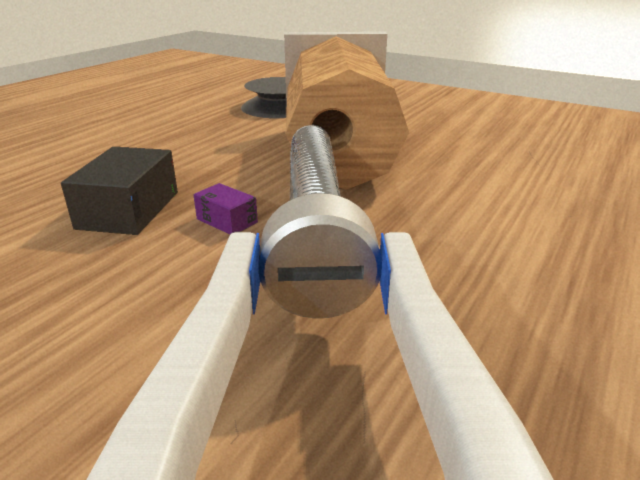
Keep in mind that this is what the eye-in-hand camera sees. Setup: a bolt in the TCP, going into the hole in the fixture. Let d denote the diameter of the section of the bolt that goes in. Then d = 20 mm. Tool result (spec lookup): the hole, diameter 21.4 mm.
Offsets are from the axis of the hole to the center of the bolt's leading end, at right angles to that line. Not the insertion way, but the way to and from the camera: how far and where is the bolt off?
1.6 mm too far from the camera
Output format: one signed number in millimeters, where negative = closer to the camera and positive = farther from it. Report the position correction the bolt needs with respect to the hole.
-1.6
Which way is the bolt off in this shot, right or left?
It's off to the left.
